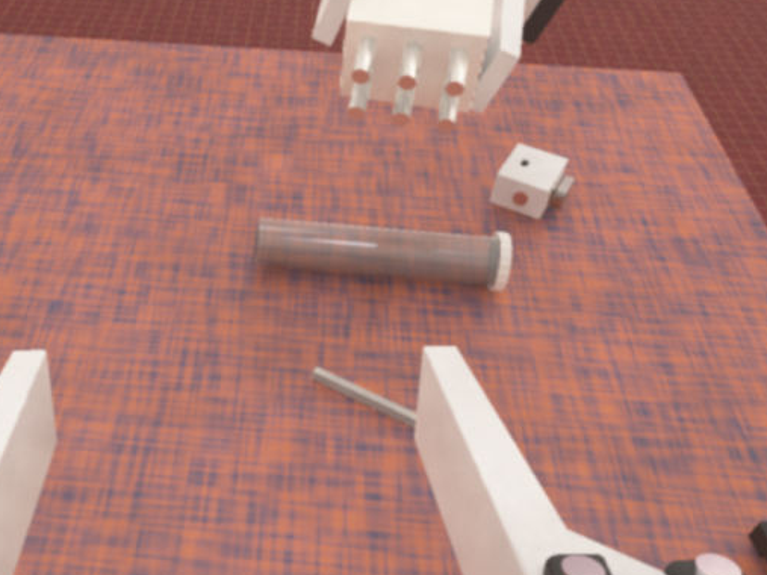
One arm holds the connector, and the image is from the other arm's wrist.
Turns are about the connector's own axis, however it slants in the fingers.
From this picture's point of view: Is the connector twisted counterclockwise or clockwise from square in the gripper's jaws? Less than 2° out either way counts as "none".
counterclockwise
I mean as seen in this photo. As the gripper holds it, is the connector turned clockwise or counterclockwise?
counterclockwise
